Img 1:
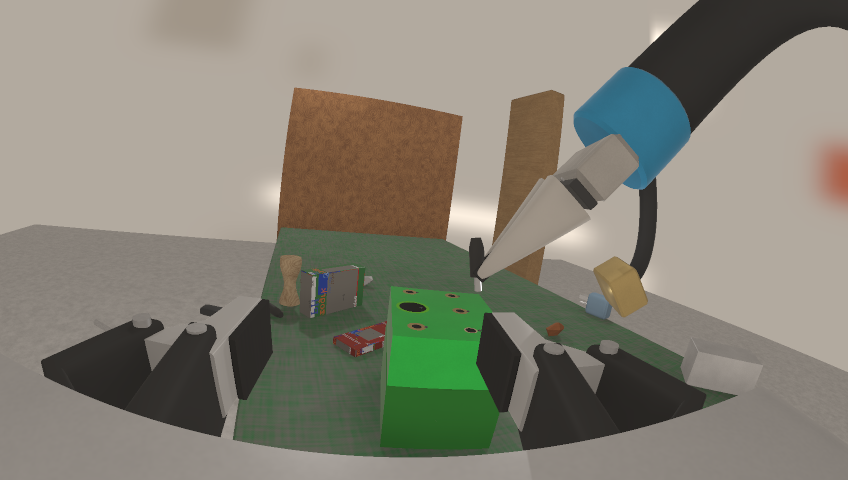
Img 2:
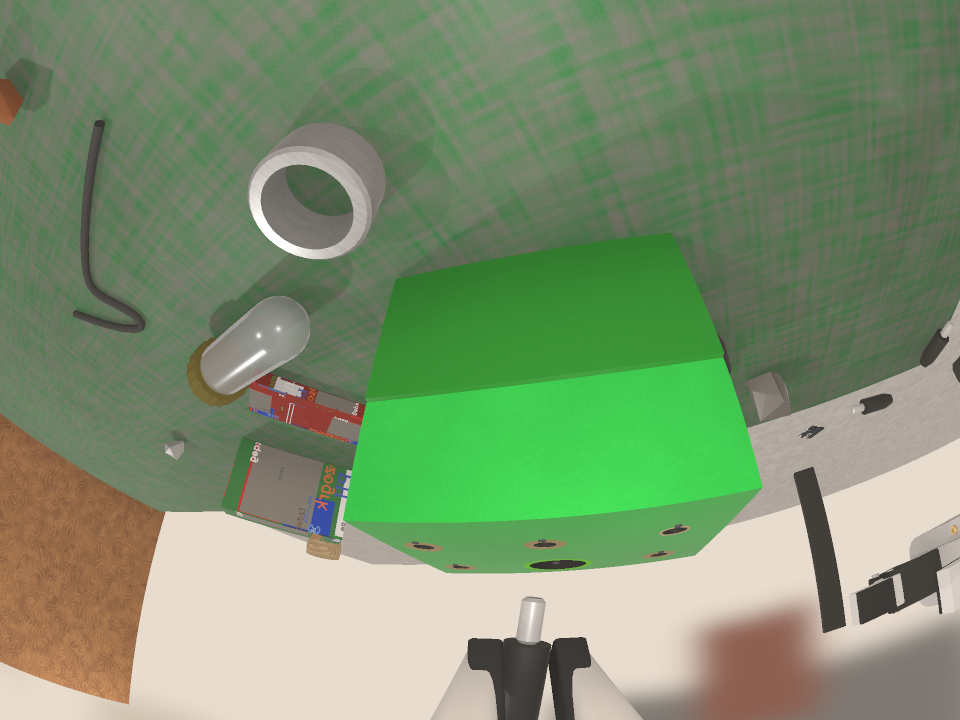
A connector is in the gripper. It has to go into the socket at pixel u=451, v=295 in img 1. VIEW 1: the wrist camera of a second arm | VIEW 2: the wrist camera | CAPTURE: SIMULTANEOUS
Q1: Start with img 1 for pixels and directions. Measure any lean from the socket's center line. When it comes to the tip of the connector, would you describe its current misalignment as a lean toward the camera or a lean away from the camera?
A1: Toward

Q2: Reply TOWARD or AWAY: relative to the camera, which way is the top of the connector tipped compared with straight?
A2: AWAY

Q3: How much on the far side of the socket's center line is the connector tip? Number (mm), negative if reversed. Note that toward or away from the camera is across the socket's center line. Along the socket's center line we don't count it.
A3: -28.8

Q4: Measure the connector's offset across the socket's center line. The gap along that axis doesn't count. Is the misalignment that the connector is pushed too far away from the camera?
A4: No

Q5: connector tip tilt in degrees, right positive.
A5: 12

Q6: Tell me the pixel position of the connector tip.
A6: (478, 291)

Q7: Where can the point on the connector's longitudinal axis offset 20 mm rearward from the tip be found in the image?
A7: (477, 263)

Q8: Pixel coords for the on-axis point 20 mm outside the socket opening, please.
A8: (455, 271)

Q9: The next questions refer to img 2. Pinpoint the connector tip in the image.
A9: (534, 597)

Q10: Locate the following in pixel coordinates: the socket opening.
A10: (423, 546)

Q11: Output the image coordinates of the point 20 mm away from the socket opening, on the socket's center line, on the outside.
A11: (417, 615)

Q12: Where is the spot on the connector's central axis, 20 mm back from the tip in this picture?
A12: (521, 678)

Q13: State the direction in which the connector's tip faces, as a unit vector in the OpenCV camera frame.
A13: [0.15, -0.89, 0.43]

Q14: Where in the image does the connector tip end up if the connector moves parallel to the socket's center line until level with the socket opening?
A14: (534, 535)

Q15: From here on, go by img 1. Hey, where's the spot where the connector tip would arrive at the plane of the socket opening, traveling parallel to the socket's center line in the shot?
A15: (474, 311)

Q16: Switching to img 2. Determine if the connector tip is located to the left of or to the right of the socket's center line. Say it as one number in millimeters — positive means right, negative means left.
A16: 28.1

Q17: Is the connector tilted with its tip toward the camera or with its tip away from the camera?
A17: It's tilted 12° with its tip toward the camera.

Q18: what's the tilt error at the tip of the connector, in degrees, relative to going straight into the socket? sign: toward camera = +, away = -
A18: +12°
